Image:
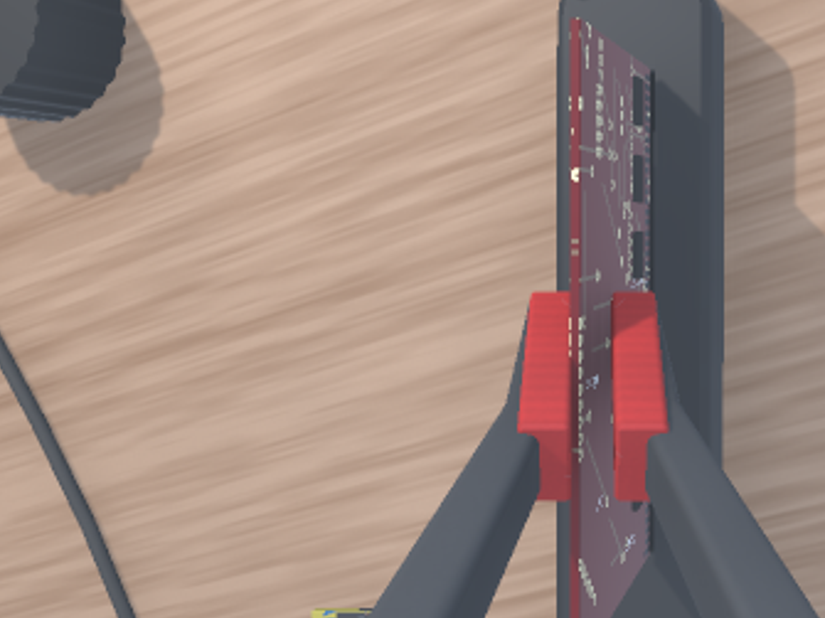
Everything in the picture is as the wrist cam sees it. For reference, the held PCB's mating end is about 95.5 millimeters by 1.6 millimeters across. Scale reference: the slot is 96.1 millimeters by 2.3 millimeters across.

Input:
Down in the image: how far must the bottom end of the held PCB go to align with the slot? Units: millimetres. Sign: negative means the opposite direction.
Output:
+0.1
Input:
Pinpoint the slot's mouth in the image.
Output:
[648, 311]
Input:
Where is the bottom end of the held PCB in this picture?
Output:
[645, 312]
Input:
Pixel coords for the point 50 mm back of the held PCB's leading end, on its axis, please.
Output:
[574, 344]
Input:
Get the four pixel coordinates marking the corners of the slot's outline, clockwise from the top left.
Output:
[643, 79], [654, 78], [653, 543], [642, 542]
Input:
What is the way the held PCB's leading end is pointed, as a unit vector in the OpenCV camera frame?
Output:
[0.26, -0.01, 0.97]
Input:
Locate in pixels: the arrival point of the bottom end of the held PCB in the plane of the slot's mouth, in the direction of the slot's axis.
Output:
[648, 311]
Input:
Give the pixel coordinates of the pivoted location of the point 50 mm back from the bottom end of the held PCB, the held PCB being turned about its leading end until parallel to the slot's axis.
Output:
[577, 344]
